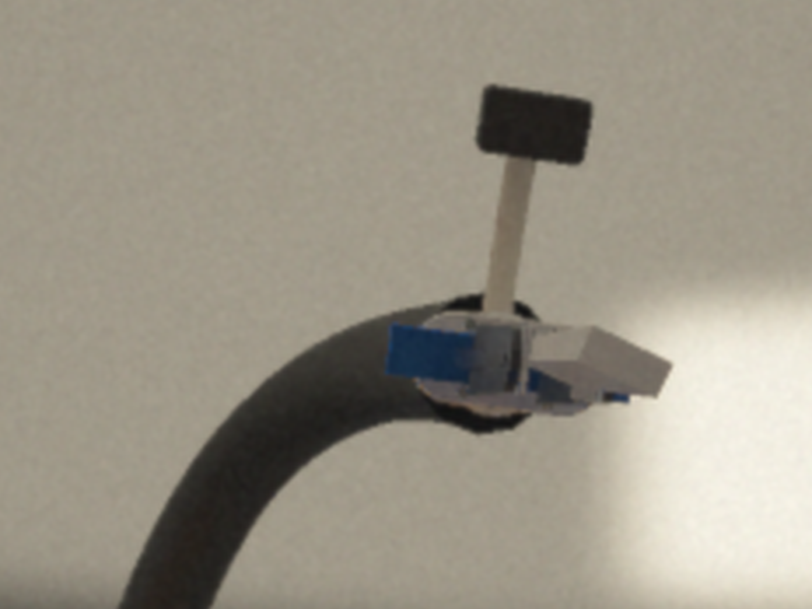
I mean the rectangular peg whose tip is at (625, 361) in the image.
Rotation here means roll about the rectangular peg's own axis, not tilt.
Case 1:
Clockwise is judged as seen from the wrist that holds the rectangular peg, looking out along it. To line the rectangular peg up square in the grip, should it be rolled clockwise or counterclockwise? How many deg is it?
clockwise, 18.0°
